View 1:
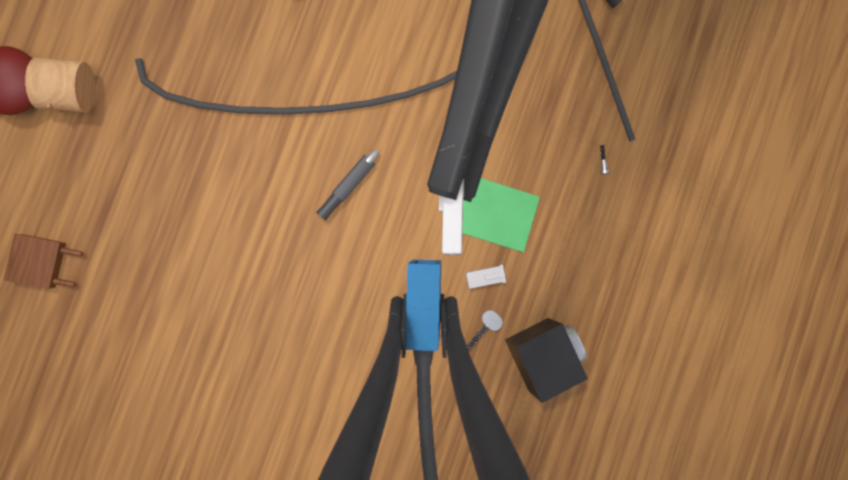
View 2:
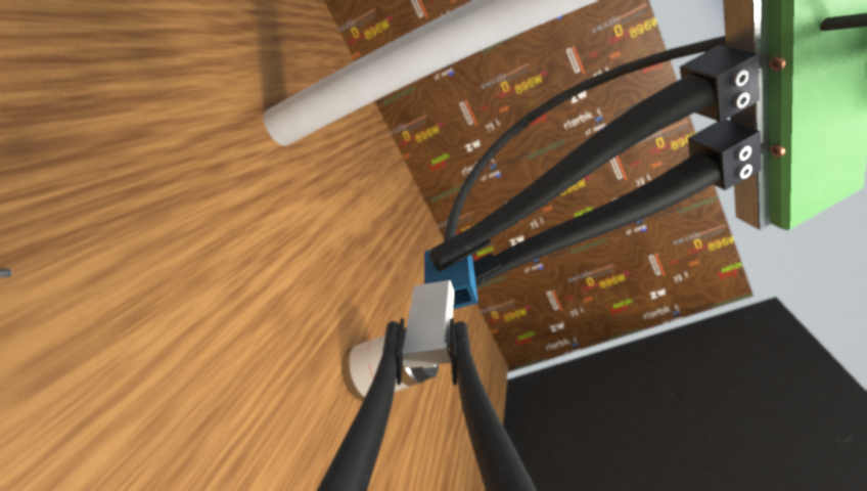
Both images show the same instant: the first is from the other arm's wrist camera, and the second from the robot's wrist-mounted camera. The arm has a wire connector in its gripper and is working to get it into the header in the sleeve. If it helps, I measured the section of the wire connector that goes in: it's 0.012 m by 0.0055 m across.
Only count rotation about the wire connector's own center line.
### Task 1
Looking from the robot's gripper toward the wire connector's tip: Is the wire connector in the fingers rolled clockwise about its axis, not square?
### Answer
No
